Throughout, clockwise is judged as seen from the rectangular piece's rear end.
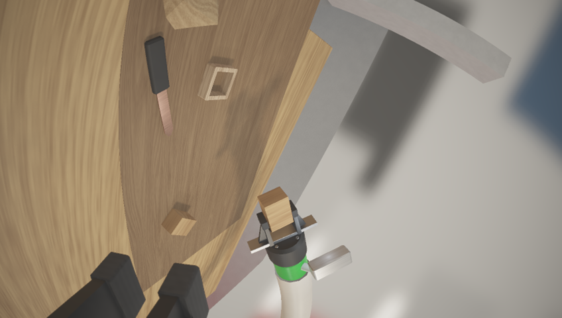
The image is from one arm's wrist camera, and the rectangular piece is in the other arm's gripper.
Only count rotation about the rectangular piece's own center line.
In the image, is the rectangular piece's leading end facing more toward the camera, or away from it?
Toward
